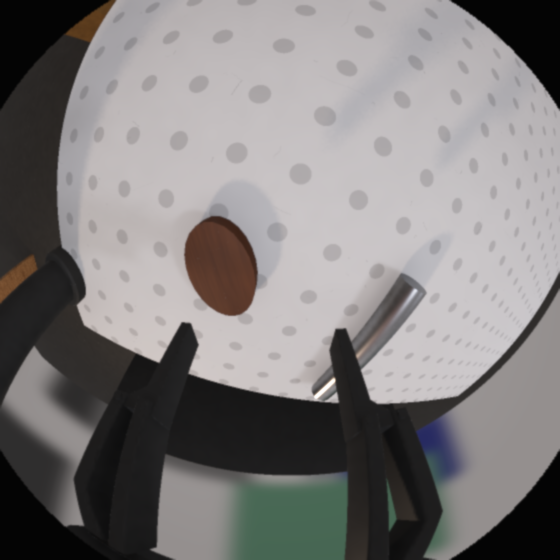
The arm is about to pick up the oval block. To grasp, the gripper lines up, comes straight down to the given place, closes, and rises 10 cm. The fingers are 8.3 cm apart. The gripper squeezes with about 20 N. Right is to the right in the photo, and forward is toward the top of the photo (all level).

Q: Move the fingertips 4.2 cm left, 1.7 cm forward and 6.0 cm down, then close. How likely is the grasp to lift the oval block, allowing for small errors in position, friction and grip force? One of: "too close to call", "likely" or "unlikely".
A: too close to call

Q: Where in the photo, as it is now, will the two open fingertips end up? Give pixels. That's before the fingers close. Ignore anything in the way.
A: [171, 265] and [266, 266]

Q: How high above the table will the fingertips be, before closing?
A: 1.6 cm

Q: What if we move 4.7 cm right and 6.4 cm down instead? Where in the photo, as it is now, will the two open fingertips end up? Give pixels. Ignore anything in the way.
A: [274, 280] and [368, 282]

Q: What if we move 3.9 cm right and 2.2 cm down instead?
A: [261, 313] and [378, 313]

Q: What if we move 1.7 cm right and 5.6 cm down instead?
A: [237, 285] and [339, 287]

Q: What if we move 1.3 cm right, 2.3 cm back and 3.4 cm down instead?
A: [231, 325] and [336, 327]

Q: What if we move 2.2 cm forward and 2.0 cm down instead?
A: [196, 287] and [331, 290]

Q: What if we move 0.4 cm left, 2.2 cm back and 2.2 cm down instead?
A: [206, 333] and [316, 337]

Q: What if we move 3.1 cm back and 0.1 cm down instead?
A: [207, 362] and [324, 368]

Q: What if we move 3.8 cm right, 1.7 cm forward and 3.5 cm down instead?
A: [260, 281] and [377, 284]
